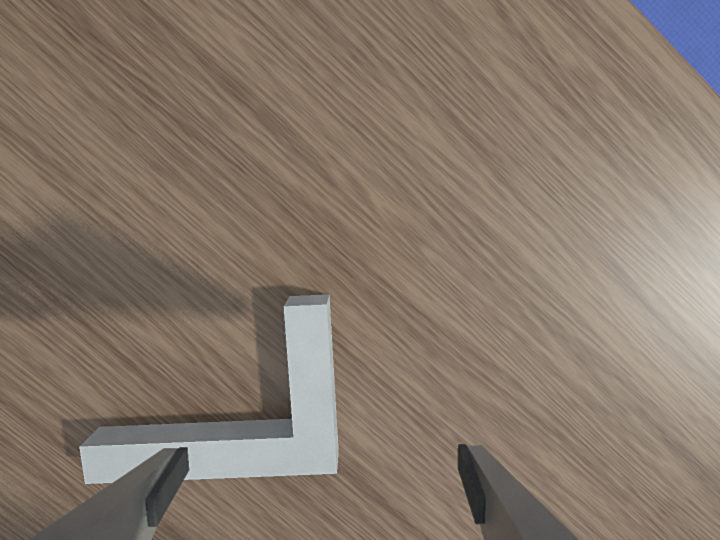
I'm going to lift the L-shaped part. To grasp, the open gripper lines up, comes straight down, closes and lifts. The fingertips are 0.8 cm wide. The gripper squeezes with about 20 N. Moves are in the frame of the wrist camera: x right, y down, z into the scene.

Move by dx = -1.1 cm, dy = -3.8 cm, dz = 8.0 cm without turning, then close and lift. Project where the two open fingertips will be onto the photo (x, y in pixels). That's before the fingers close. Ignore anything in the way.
(221, 307) and (399, 305)

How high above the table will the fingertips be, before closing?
0.4 cm

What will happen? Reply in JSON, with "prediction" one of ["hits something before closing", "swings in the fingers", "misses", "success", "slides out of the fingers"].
{"prediction": "success"}

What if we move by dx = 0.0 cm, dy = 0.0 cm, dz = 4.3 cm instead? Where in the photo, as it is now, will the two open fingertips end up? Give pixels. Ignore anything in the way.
(226, 417) and (436, 415)

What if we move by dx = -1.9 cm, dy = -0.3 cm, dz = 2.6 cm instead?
(156, 422) and (385, 420)
